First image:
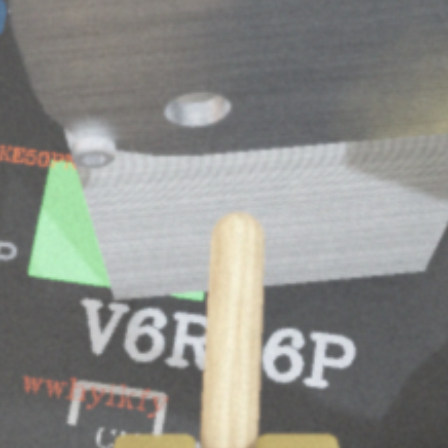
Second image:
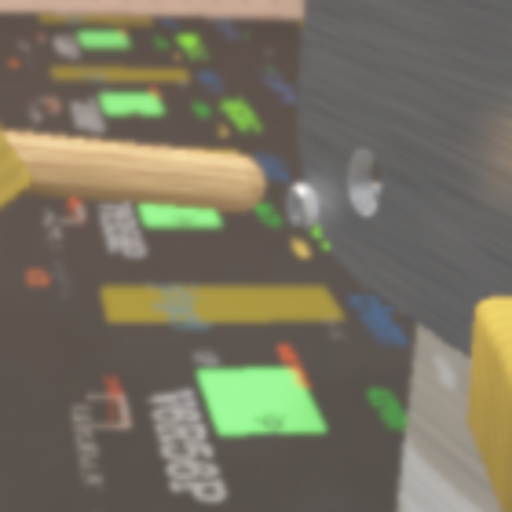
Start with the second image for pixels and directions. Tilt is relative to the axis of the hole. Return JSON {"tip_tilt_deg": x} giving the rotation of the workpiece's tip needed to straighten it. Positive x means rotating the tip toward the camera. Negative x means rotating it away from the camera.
{"tip_tilt_deg": -6}
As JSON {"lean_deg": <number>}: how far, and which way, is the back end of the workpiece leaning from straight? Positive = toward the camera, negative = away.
{"lean_deg": -6}
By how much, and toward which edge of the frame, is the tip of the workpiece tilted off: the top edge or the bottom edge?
9° toward the bottom edge
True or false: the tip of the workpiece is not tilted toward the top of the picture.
True
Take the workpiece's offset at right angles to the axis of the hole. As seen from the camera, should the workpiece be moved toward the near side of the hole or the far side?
far
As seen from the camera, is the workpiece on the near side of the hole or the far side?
near
